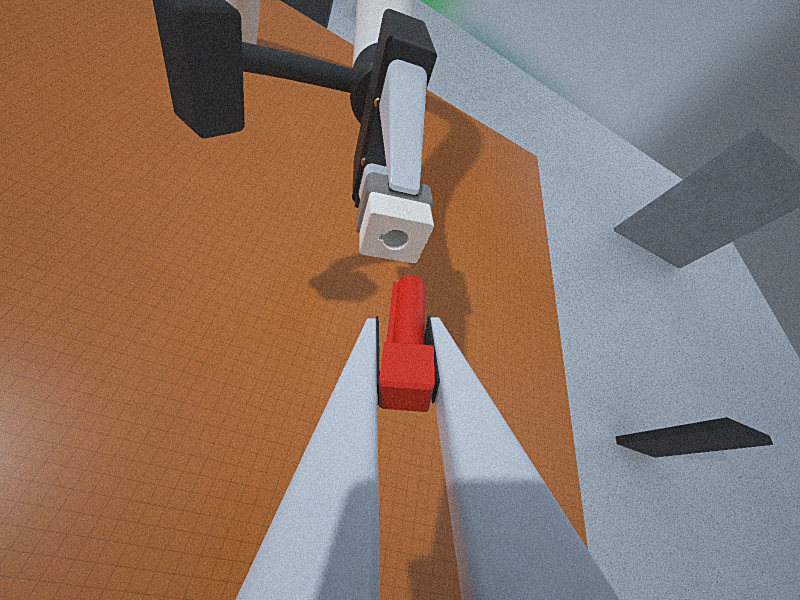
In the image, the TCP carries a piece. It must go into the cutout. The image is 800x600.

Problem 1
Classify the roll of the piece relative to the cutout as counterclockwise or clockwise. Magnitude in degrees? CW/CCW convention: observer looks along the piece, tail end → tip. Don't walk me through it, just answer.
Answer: Counterclockwise, 14°
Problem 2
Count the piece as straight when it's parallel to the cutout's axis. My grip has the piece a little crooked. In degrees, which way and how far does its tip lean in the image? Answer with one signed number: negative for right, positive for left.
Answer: -6°
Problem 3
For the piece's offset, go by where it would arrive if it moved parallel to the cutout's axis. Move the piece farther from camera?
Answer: Yes
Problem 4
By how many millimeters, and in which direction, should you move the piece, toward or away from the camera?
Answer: 3.7 mm away from the camera
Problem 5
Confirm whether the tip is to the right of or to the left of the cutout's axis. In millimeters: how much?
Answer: Right, 4.4 mm
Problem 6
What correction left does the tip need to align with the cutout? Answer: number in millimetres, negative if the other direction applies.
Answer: +4.4
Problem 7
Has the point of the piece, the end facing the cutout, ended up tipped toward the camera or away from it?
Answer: Away from it
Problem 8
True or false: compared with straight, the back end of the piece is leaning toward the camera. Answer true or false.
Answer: true
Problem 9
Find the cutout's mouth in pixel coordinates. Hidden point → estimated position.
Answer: (395, 240)
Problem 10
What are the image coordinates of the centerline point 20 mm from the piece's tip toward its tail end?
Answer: (408, 329)
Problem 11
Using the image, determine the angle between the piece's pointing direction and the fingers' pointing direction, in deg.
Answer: 7°
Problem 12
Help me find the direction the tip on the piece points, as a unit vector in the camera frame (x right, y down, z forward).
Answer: [0.06, -0.71, 0.71]
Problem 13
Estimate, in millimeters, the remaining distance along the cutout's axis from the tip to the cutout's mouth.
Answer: 28.4 mm
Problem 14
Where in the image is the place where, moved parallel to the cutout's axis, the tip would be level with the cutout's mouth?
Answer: (405, 232)
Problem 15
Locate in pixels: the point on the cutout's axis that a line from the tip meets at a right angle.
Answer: (399, 293)
